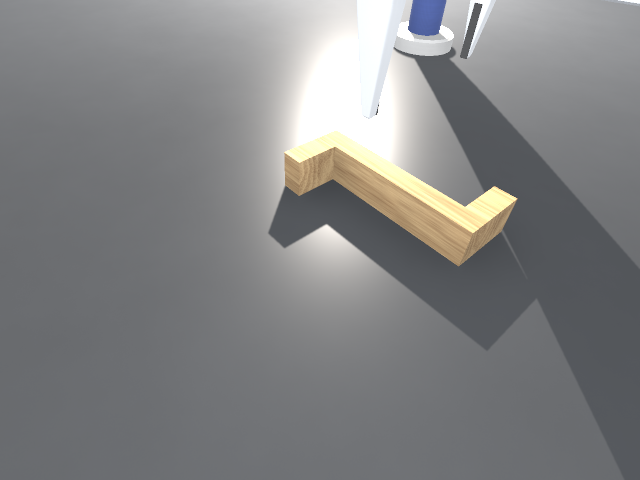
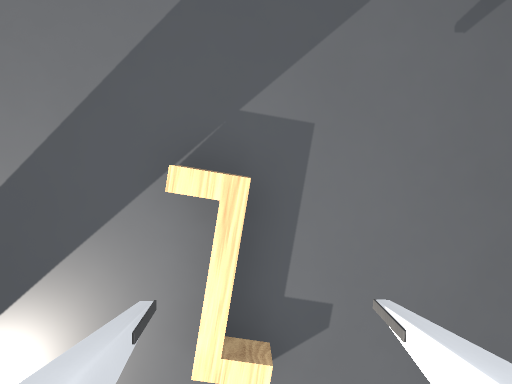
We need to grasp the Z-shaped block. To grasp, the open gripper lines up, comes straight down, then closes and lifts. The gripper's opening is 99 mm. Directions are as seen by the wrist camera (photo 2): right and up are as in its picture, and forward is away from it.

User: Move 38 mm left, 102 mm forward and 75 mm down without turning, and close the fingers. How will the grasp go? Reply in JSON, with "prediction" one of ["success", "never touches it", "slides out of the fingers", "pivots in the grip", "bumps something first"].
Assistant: {"prediction": "success"}

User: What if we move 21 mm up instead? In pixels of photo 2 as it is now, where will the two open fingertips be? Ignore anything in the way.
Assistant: [156, 258] and [372, 258]

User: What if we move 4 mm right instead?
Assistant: [164, 304] and [380, 303]

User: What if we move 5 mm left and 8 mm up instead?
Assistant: [146, 286] and [362, 285]
